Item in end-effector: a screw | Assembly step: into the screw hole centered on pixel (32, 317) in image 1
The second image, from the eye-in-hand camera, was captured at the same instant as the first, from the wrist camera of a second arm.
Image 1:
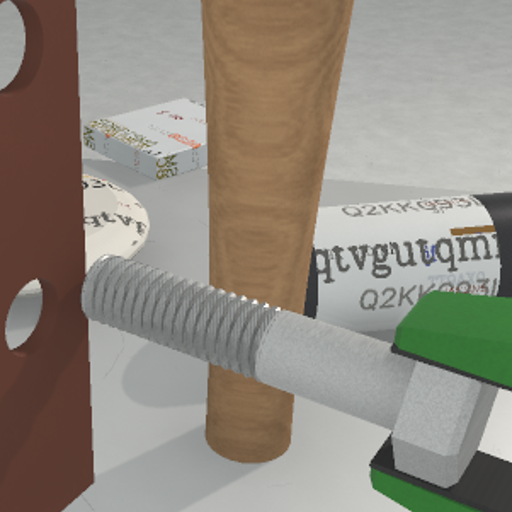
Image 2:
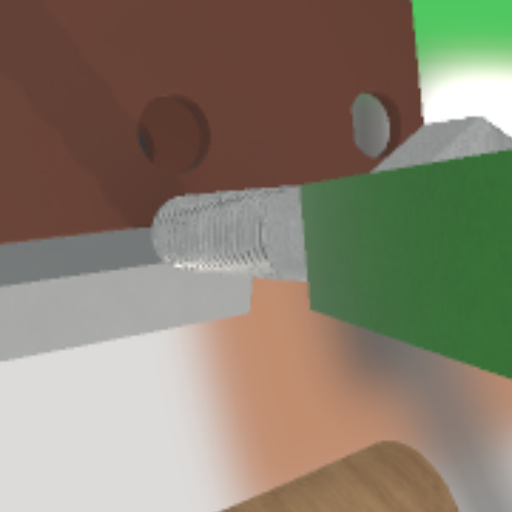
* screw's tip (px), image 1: (100, 286)
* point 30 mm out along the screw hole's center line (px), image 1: (149, 362)
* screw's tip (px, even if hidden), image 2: (184, 233)
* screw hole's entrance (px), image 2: (175, 133)
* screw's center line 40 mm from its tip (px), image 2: (290, 233)
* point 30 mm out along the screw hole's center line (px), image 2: (250, 111)
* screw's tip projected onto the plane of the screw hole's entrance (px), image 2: (180, 233)
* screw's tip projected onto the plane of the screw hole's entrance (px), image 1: (93, 283)
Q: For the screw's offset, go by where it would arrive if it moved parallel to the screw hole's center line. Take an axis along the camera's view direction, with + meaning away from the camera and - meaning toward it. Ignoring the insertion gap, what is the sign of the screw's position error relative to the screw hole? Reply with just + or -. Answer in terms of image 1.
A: +
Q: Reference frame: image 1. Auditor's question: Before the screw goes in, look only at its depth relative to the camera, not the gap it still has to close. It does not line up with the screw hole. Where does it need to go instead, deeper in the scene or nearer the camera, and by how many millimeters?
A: Nearer the camera, 18 mm
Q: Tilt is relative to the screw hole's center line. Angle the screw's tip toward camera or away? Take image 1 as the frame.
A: away
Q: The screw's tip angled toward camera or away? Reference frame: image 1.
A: toward
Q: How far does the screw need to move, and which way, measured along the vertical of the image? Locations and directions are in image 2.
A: 21 mm toward the top
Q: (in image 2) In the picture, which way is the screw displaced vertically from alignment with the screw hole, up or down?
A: Down
